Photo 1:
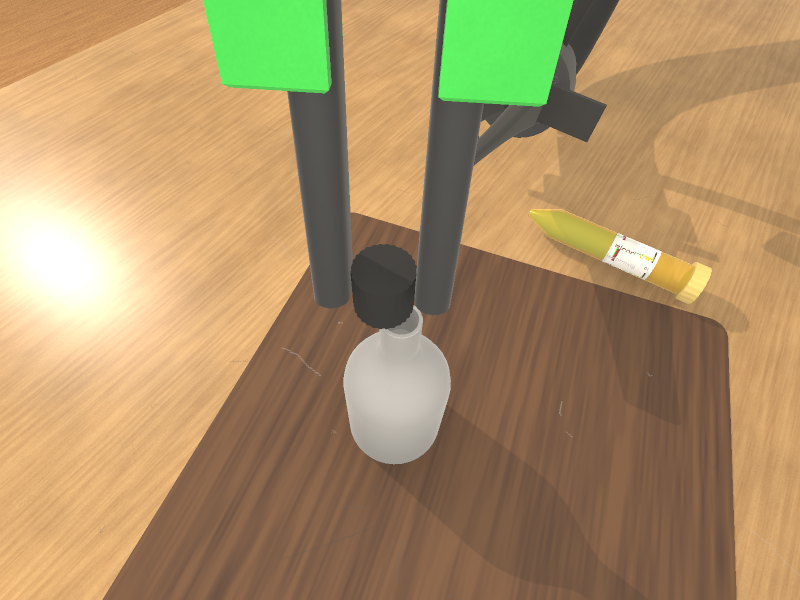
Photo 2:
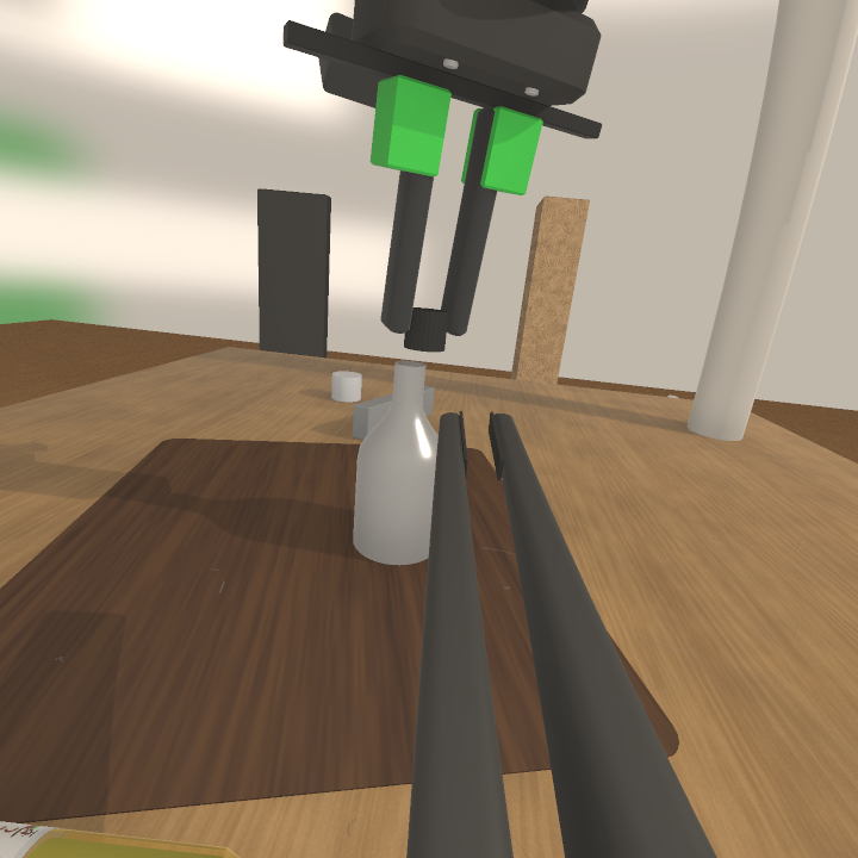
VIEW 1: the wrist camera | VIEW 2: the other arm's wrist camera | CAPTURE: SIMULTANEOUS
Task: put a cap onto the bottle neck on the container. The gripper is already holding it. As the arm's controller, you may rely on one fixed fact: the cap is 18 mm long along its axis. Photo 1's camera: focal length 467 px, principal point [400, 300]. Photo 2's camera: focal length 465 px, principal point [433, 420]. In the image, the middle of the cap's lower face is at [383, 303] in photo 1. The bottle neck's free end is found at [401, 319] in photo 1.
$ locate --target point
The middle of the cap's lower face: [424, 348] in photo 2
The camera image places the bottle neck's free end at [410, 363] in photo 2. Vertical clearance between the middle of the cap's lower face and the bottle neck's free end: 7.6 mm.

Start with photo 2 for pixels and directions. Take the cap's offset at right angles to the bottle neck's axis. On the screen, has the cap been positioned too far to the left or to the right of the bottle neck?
It has been positioned too far to the right.
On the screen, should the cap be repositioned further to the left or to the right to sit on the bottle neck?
It should be repositioned further to the left.
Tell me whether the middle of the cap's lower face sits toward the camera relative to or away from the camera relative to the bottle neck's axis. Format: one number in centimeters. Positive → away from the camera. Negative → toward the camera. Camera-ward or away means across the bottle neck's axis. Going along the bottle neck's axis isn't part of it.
+0.18
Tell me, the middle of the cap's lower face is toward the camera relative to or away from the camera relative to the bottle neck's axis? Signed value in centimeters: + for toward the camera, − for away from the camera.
-0.18
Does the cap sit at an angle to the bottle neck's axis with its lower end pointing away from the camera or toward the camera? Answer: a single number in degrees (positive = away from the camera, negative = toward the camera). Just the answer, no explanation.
0
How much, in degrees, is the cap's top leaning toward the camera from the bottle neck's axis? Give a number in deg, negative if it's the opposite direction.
0
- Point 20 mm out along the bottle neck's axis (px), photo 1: [403, 284]
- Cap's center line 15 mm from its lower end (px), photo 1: [383, 275]
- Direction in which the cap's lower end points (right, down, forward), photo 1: [-0.03, 0.56, 0.83]
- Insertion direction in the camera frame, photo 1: [-0.03, 0.56, 0.83]
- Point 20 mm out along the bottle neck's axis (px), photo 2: [414, 321]
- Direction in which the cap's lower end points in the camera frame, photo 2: [-0.10, 0.95, 0.30]
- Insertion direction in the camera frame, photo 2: [-0.10, 0.95, 0.30]
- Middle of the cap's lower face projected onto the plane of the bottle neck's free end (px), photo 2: [422, 364]
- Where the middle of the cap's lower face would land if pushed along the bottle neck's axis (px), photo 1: [383, 315]
